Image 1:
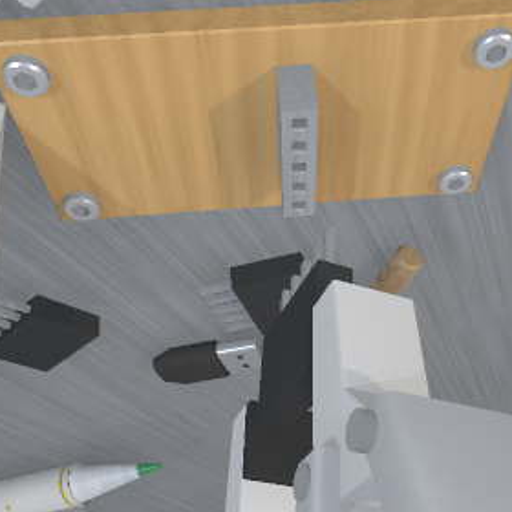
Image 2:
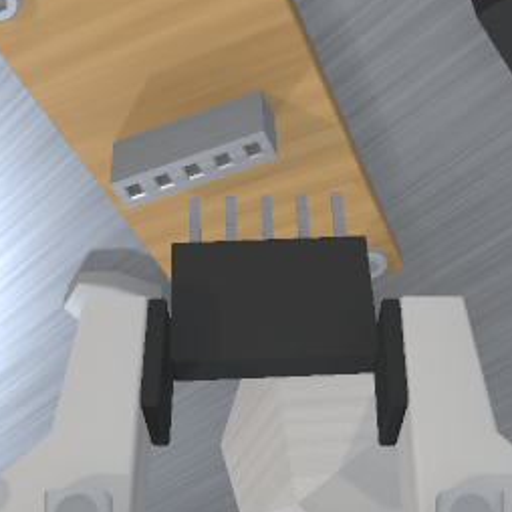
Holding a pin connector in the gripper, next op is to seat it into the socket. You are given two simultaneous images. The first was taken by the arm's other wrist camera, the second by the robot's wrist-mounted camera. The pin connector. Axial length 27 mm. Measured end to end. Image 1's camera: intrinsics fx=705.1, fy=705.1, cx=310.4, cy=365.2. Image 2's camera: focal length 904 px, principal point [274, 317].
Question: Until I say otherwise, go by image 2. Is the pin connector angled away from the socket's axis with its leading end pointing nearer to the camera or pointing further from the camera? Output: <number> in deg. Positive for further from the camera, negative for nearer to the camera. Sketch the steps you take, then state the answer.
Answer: If it were straight, the pin connector would be seen about 44° from end-on
It's seen about 52° from end-on
Its tail end leans 52 - 44 = 8° further from the camera, so its leading end points nearer to the camera
Answer: -8
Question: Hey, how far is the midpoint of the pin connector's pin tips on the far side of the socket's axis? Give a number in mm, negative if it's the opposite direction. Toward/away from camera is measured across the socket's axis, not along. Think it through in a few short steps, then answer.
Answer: Image 2: leading end at [265, 198], socket at [192, 171]
Image 1: leading end at [306, 262], socket at [299, 168]
Let g be the gap along the axis, d the offset away from image 2's camera, and s the offset to the right in image 2
s ≈ 10.8 mm
In image 2 it looks 3.6 mm out along the axis: 0.67 g + 0.74 d - 0.04 s = 3.6
In image 1 it looks 16.4 mm out along the axis: 0.75 g - 0.31 d + 0.58 s = 16.4
Solving: g = 11.5 mm, d = -4.9 mm
Answer: -4.9
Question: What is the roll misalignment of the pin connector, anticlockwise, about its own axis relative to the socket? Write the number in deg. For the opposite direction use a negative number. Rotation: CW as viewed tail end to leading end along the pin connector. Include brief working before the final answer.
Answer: Across its leading end, its midline runs from [189, 201] to [341, 195]
Matched to the socket, that would run from [197, 217] to [338, 177]
So it's rolled about 22° clockwise
Answer: -22
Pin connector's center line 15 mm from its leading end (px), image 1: [303, 333]
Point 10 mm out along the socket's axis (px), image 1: [305, 215]
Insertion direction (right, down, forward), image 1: [-0.10, -0.90, 0.43]
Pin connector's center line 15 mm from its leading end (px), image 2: [270, 286]
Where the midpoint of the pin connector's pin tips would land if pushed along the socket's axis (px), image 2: [262, 145]
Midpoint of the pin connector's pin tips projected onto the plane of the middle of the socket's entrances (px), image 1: [300, 211]
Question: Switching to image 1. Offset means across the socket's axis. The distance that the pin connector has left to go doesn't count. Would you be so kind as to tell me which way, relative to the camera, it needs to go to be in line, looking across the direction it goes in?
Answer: Toward the camera
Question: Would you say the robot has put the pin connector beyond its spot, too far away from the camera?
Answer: Yes
